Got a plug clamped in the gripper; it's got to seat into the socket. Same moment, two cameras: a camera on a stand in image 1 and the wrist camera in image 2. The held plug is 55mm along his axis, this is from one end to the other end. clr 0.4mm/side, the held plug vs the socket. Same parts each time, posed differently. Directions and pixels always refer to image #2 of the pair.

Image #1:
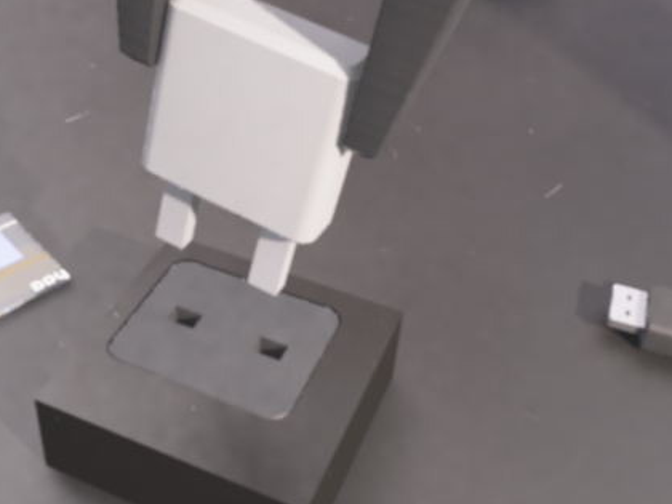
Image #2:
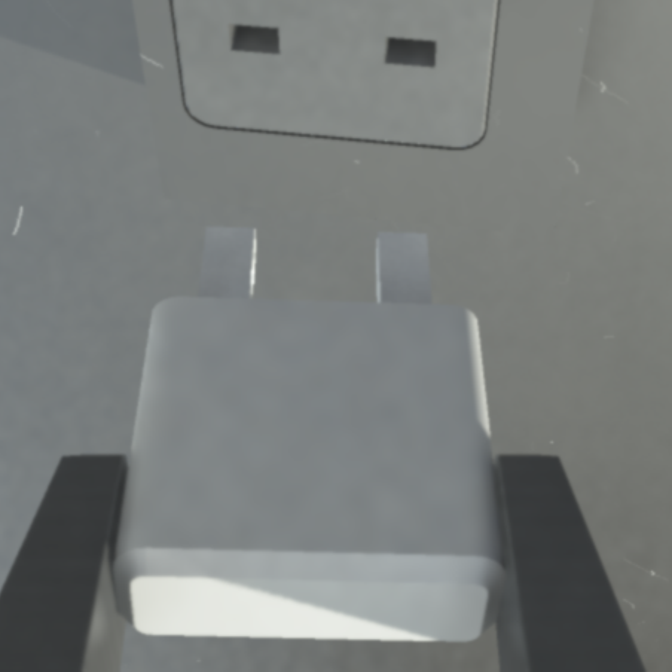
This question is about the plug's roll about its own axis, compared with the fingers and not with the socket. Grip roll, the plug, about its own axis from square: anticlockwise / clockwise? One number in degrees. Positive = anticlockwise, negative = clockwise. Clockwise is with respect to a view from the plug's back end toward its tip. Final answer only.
-2
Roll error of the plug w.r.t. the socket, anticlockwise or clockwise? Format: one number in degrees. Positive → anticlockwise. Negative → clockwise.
-2
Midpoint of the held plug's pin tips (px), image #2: (316, 239)
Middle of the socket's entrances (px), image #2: (331, 45)

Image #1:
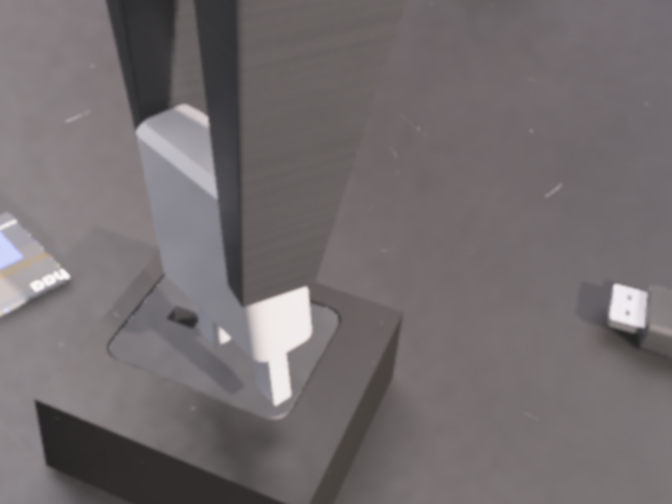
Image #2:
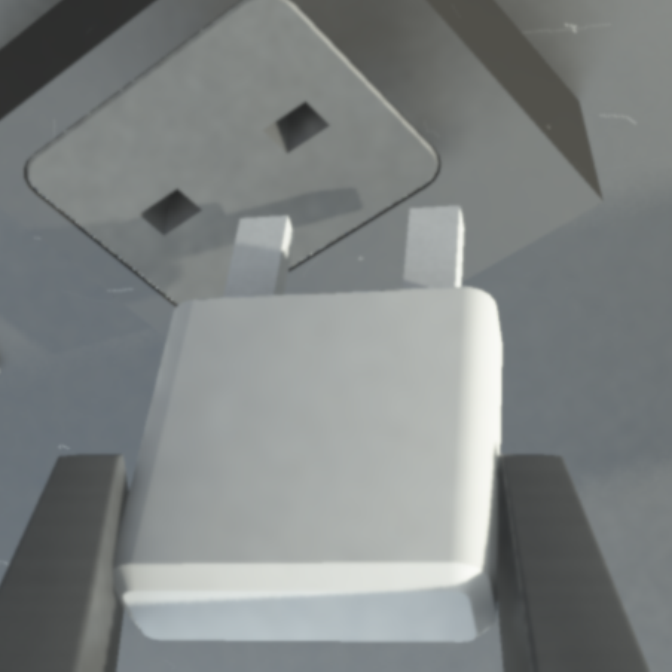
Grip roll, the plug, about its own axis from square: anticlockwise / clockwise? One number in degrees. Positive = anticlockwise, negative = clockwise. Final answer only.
10
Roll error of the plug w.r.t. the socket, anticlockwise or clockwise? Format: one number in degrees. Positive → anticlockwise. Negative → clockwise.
-29
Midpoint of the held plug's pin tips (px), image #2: (351, 220)
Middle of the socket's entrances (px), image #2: (231, 171)

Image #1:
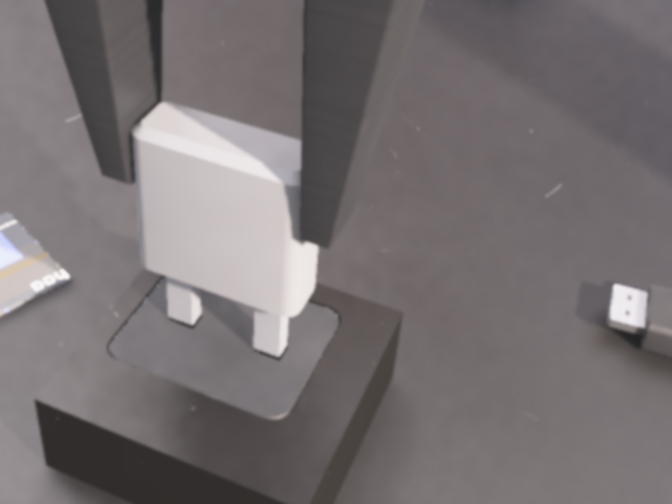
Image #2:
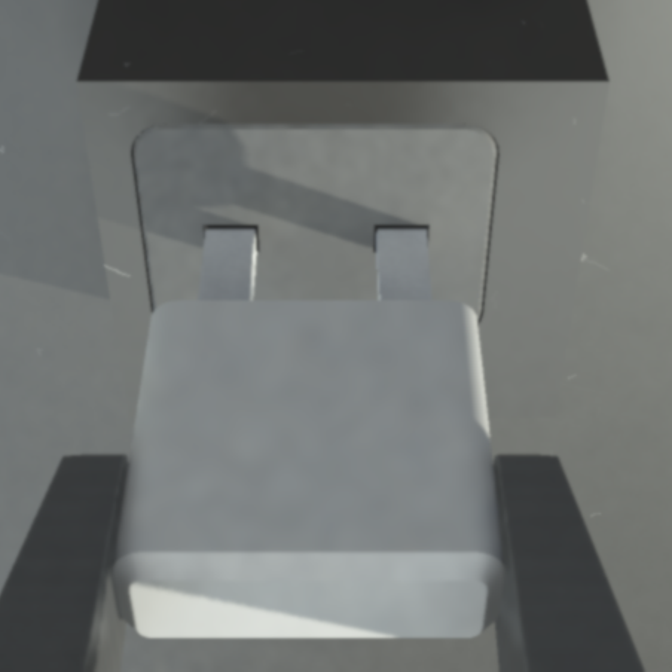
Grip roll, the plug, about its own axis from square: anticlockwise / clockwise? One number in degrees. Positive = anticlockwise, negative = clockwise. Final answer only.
0
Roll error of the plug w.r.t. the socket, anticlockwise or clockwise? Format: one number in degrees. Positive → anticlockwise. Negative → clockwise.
0
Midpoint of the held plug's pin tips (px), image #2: (316, 239)
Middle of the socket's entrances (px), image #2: (316, 238)

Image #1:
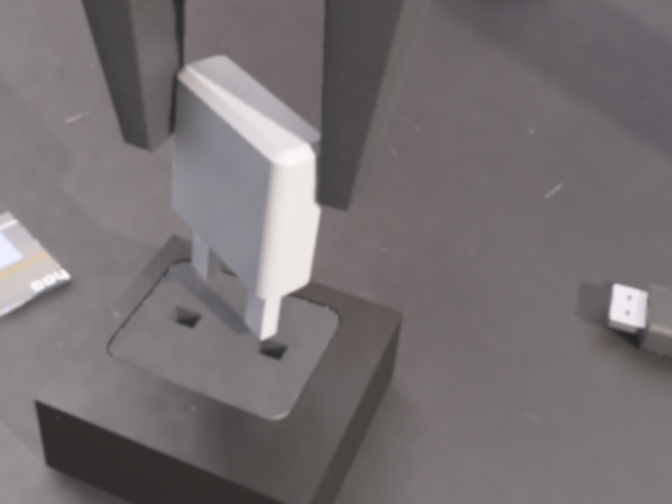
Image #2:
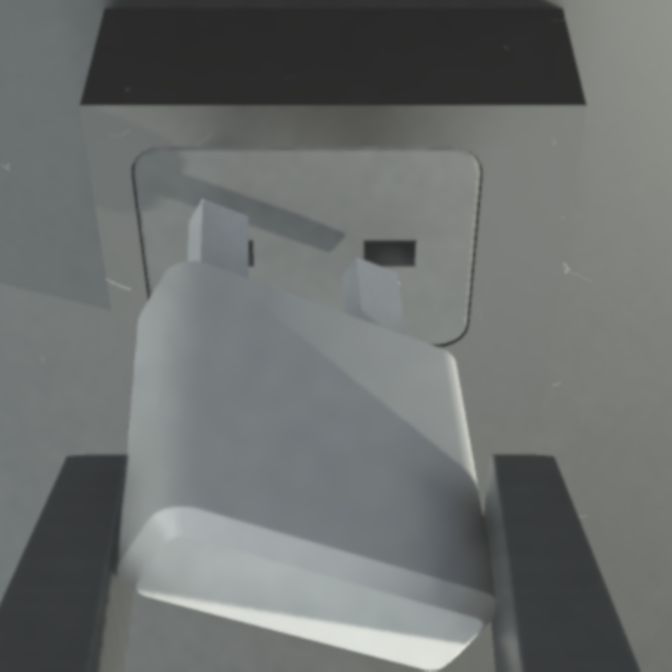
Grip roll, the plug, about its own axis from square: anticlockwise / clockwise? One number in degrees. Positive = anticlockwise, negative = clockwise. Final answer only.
-29
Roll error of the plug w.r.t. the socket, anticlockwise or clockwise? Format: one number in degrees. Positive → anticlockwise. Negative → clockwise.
-29
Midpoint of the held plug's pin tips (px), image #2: (295, 245)
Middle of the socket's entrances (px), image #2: (308, 253)
